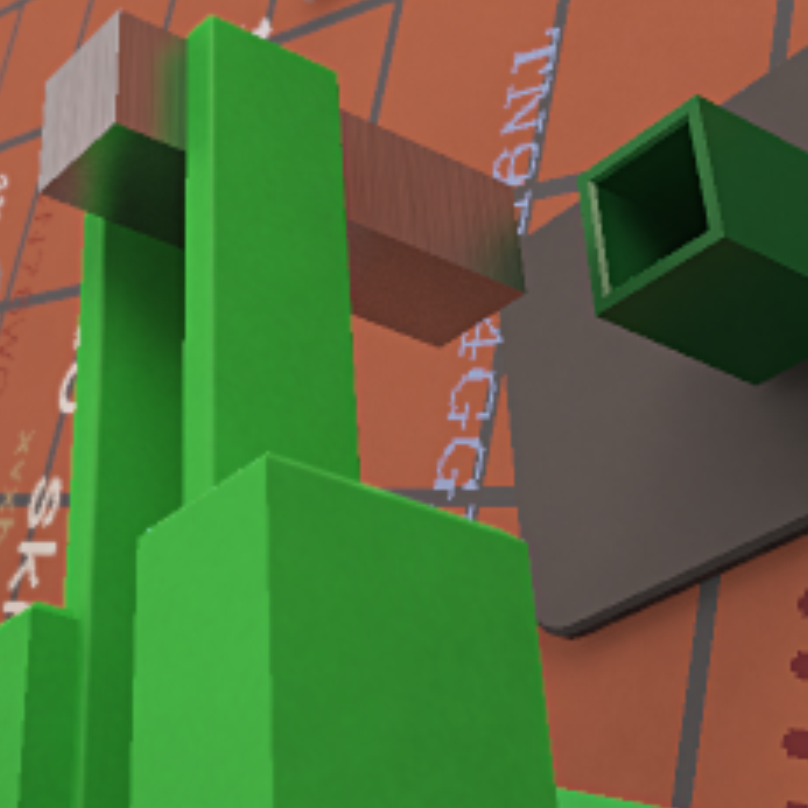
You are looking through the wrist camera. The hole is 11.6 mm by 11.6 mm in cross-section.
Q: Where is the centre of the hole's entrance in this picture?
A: (645, 204)
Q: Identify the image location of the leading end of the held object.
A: (476, 267)
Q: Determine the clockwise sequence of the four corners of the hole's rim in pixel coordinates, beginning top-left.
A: (591, 183), (685, 119), (705, 228), (606, 290)
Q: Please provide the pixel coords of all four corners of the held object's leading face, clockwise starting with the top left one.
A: (430, 243), (512, 185), (526, 293), (439, 348)
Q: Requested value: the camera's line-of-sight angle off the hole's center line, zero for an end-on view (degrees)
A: 51.0°
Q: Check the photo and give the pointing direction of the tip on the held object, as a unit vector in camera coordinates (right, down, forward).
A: [0.82, 0.36, 0.45]
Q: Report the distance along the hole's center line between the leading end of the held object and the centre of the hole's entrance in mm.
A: 9.9 mm
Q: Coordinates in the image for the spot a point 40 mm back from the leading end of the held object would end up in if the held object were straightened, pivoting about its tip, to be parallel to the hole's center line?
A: (88, 97)
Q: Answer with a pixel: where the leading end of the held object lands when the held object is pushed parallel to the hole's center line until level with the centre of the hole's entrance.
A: (559, 303)
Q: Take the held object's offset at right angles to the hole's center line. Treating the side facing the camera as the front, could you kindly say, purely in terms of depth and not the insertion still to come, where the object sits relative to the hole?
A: Behind it
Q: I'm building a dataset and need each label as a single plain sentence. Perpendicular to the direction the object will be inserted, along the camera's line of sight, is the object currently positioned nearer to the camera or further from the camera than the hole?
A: It is positioned further from the camera.
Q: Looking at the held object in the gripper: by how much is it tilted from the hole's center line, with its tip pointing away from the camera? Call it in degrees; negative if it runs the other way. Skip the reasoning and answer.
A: 1.4
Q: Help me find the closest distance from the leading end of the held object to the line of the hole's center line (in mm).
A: 12.3 mm
